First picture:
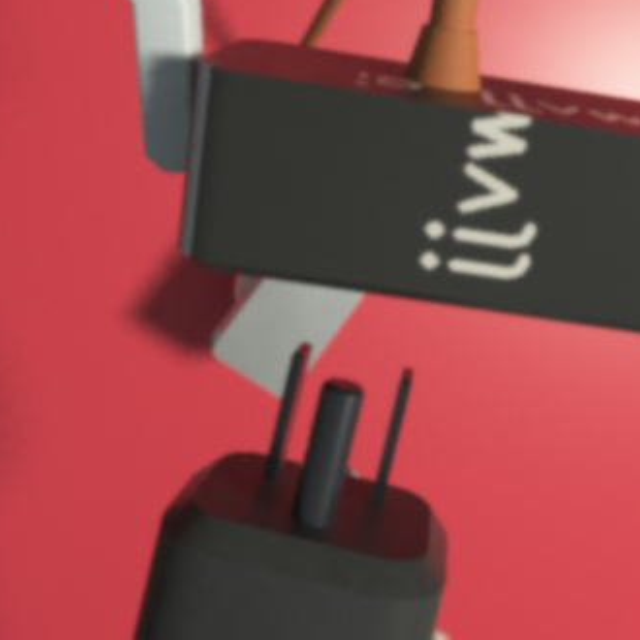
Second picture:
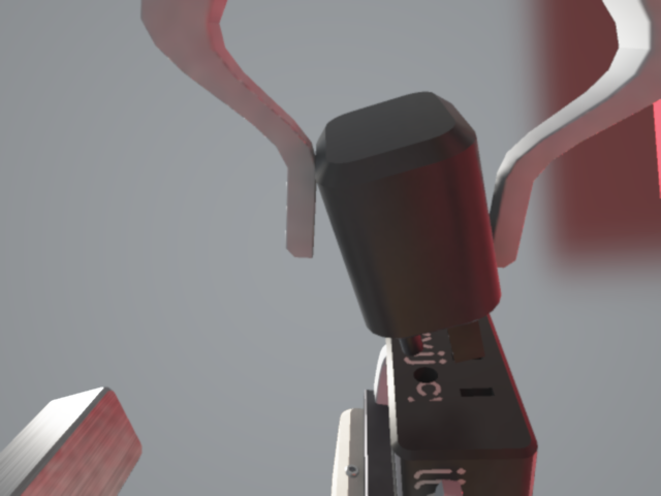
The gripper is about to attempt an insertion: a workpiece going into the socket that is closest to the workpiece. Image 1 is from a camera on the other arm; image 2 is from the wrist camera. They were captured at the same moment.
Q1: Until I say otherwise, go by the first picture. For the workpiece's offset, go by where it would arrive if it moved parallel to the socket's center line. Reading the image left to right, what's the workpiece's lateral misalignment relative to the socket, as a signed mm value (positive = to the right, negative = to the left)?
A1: -5 mm
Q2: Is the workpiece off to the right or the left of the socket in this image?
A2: The left
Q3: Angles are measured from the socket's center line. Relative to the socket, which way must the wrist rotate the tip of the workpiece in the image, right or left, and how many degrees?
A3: Left, 5 degrees
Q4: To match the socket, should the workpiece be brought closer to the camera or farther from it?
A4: Farther
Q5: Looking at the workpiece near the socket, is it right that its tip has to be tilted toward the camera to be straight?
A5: Yes
